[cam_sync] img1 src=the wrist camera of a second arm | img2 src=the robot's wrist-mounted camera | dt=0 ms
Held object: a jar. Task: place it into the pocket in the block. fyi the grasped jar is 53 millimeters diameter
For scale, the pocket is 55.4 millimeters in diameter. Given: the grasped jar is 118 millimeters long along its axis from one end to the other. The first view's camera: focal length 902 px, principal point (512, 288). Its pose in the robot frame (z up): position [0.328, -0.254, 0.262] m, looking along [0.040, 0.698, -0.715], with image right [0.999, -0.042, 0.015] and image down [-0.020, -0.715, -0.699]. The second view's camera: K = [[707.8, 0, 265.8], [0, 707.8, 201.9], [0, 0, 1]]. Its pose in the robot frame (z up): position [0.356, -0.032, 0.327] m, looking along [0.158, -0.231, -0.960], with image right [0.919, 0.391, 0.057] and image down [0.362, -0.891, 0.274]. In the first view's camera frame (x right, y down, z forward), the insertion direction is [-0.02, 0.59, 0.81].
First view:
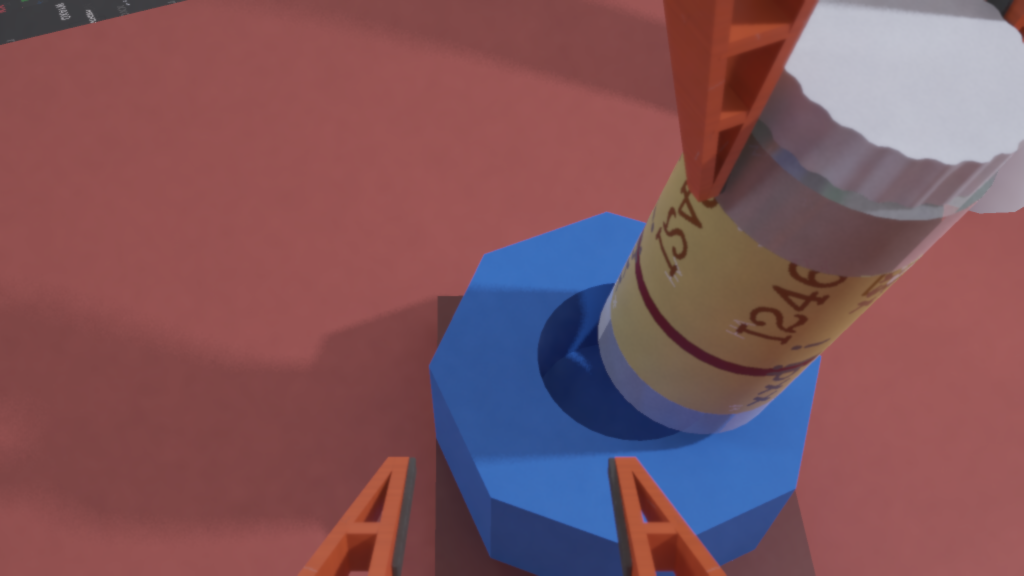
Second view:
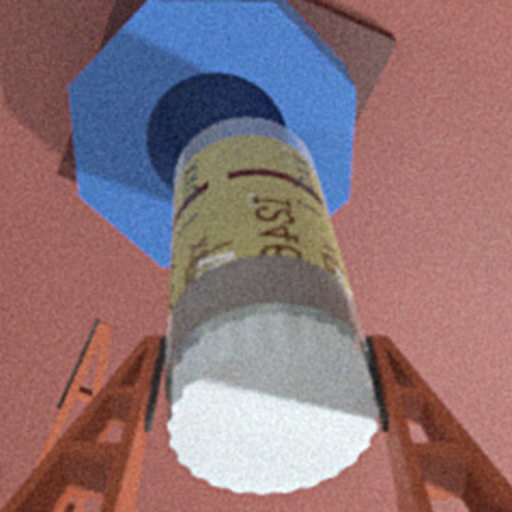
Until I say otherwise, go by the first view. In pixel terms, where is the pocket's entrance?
(629, 356)
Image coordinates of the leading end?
(686, 348)
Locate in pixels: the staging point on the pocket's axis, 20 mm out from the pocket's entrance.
(638, 319)
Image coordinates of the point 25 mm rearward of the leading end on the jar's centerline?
(717, 306)
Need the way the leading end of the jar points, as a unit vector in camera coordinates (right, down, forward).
[-0.16, 0.50, 0.85]
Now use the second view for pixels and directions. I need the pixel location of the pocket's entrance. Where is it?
(217, 142)
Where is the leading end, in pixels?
(245, 178)
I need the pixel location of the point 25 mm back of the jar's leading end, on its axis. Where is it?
(249, 214)
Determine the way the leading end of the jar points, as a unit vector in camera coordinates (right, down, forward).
[-0.08, -0.53, 0.84]
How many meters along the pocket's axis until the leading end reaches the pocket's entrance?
0.012 m
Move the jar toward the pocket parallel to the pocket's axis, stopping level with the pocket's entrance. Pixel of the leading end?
(246, 167)
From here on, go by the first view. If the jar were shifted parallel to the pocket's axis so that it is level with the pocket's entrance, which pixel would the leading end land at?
(679, 370)
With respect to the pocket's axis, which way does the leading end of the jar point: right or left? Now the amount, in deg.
9° left
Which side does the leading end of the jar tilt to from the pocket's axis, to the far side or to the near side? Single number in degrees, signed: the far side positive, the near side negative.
3
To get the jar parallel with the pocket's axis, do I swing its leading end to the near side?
Yes
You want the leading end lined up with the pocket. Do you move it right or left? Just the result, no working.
Left
